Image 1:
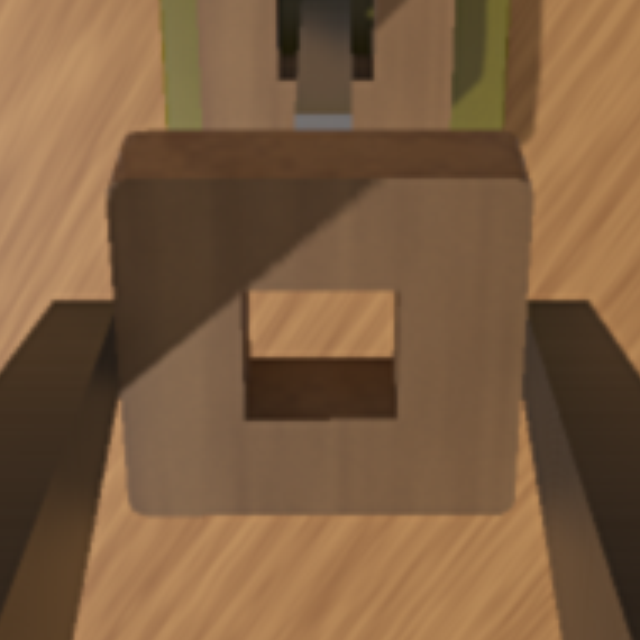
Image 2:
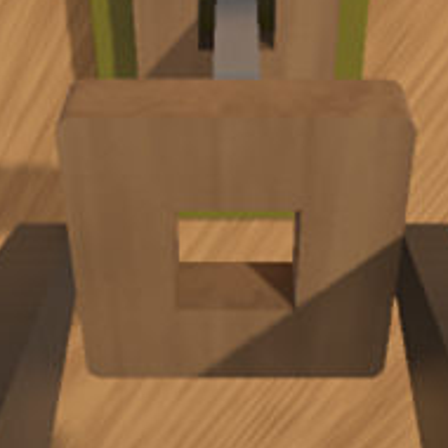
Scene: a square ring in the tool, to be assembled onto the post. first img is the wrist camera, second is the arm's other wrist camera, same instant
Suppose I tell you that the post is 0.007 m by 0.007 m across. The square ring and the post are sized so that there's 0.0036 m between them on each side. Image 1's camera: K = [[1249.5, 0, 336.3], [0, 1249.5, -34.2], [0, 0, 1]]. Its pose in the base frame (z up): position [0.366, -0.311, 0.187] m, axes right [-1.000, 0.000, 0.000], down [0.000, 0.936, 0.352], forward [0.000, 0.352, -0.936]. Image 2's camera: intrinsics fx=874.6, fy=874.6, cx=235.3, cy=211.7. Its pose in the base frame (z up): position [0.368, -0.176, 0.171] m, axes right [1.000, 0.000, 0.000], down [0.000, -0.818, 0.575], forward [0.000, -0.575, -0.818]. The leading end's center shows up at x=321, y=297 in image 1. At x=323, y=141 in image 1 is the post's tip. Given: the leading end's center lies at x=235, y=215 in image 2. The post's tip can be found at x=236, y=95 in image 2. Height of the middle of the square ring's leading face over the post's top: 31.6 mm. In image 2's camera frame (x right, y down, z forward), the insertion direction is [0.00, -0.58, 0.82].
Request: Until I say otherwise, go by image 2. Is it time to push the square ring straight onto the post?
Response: Yes. It's lined up and straight, so push it straight on.

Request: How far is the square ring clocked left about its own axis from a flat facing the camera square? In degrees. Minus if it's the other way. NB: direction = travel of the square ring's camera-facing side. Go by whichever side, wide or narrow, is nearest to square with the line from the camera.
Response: +0.2
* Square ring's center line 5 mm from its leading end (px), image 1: x=321, y=328
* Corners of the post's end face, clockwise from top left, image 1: x=294, y=115, x=352, y=115, x=352, y=166, x=295, y=166
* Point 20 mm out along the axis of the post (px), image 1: x=321, y=231
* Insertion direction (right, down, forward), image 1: [0.00, -0.35, 0.94]
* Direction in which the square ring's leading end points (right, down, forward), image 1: [0.00, -0.35, 0.94]
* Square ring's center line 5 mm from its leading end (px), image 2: x=235, y=240
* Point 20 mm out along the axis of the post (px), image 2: x=236, y=165
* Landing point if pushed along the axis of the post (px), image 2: x=235, y=95
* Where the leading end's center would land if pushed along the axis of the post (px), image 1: x=324, y=141
